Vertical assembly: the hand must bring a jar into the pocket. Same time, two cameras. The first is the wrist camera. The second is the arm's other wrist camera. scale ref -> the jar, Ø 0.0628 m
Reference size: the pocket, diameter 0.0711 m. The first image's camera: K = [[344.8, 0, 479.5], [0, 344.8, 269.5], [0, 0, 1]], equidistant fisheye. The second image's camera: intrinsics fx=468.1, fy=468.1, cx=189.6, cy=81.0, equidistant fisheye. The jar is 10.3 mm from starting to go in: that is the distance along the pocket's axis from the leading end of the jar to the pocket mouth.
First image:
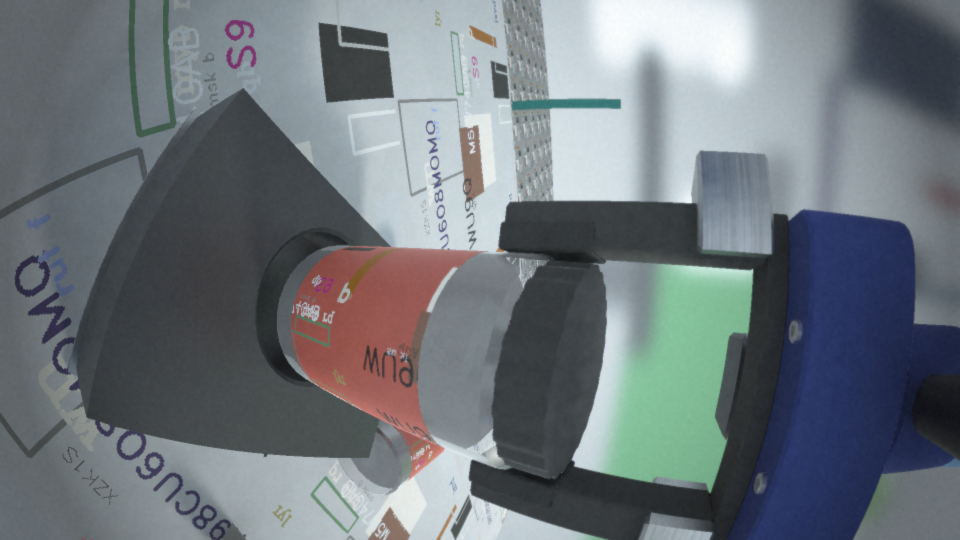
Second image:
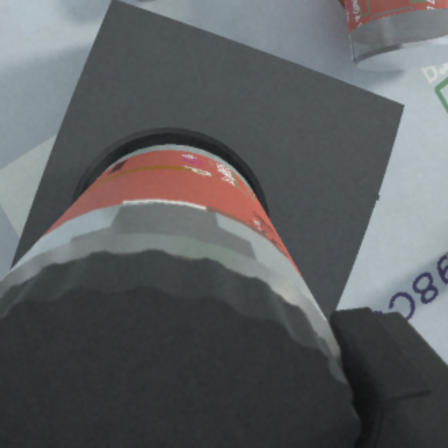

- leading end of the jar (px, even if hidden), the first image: x=337, y=316
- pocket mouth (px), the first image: x=322, y=309
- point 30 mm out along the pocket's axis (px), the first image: x=370, y=320
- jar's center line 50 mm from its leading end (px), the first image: x=420, y=338
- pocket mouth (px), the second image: x=168, y=228
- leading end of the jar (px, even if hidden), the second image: x=171, y=233
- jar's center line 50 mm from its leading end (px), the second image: x=163, y=296
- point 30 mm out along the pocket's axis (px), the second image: x=163, y=242
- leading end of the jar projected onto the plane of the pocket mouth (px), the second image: x=172, y=228
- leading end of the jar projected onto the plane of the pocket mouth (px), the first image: x=321, y=312

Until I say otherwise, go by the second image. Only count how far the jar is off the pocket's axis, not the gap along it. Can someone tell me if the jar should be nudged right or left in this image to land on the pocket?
It should be nudged left.

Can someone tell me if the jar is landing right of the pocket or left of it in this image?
It's landing right of it.

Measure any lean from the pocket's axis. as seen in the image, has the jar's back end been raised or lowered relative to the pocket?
it's been lowered.

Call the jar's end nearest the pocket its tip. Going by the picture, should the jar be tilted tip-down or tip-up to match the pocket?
tip-down
